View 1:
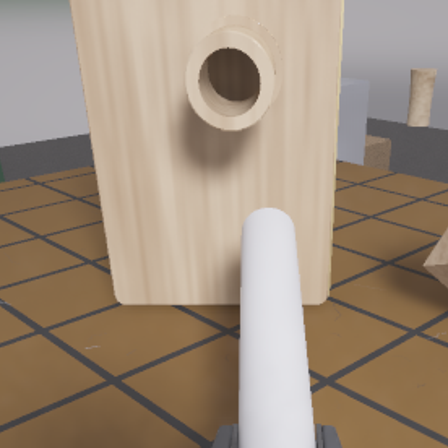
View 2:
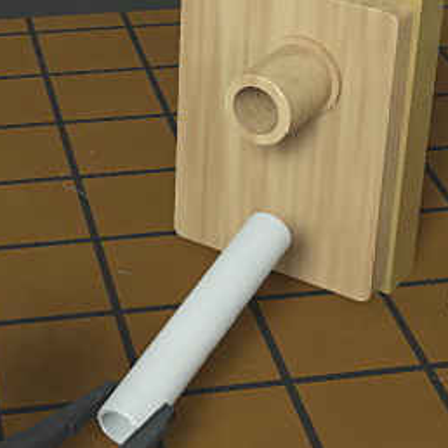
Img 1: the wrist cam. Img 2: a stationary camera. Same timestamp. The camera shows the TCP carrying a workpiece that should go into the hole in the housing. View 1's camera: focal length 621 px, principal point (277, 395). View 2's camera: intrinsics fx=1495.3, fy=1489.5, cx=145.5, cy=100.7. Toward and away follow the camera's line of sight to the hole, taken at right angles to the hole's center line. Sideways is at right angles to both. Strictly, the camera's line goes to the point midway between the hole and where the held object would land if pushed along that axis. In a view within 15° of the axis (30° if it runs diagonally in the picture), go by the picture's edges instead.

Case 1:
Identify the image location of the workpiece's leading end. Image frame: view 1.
(268, 232)

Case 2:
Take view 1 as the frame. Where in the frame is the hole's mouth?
(229, 83)

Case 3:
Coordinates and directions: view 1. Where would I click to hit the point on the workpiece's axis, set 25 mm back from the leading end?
(270, 290)

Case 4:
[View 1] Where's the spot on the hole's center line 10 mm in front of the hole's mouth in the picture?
(226, 89)

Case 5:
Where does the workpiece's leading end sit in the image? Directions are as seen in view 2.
(269, 231)

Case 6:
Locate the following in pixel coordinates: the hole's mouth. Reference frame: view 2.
(255, 110)

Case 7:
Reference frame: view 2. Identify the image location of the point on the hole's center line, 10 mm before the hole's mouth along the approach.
(237, 124)

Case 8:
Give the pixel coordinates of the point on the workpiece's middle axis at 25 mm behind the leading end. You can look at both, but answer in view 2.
(225, 289)

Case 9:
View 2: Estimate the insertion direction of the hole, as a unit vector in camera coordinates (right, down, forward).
[0.55, -0.37, 0.75]

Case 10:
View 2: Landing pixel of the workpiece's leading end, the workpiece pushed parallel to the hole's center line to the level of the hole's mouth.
(276, 225)

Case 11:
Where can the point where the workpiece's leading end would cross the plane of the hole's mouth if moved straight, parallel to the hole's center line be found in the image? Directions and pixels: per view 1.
(268, 227)

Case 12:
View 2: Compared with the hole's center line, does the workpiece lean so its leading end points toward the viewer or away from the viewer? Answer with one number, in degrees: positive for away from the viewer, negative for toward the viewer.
-8.5

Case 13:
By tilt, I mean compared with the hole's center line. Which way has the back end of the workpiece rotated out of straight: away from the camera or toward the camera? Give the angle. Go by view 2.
Away from the camera, 8.5°

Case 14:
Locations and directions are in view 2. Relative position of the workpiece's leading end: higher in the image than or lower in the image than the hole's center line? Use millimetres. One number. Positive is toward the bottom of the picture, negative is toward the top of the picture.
+28.2

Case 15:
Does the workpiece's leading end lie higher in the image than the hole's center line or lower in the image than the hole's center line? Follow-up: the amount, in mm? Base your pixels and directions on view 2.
Lower, 28.2 mm

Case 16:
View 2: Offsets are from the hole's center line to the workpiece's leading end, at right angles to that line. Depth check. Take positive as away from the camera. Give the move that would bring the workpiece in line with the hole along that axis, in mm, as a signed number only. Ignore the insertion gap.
-20.5

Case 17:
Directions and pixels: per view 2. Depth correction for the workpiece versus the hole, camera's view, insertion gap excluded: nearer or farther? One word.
nearer

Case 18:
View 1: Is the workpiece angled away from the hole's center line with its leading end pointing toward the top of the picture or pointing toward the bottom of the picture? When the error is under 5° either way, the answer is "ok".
Up

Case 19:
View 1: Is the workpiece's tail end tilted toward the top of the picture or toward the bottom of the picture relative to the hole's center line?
Down

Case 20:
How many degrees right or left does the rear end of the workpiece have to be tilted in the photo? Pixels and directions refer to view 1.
1.8° left.

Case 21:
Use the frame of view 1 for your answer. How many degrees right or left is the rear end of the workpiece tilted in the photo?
1.8° right.
